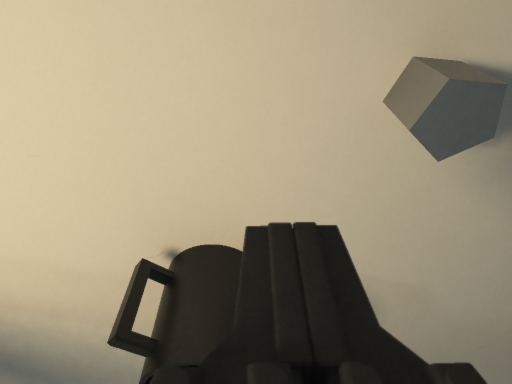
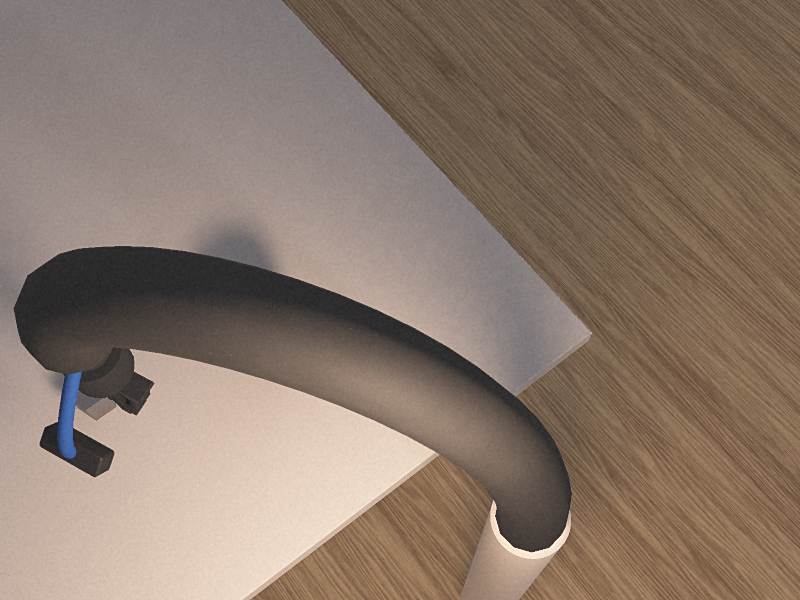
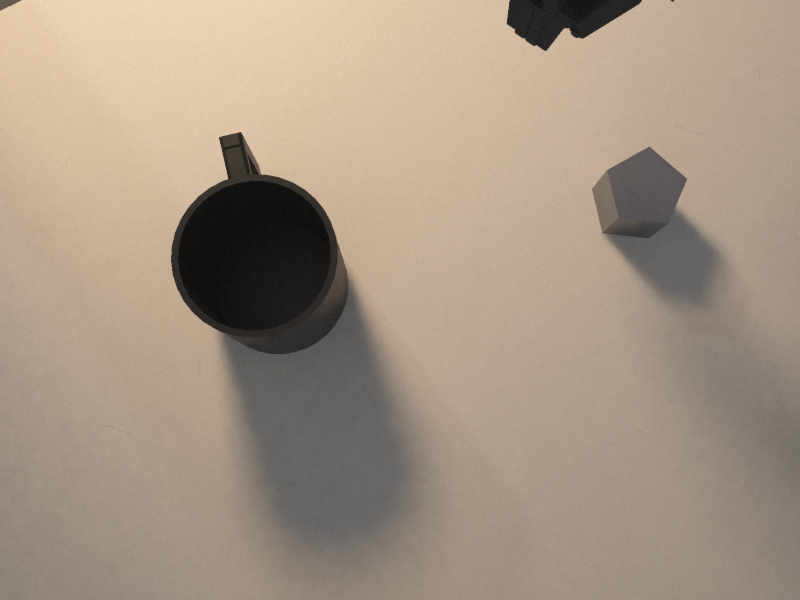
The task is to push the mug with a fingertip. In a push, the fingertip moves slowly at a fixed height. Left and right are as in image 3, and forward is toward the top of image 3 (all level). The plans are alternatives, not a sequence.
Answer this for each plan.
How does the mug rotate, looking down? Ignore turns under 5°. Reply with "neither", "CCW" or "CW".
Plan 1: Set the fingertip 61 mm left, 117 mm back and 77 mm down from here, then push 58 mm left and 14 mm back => CW
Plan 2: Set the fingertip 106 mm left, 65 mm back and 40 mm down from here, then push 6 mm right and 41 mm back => CW
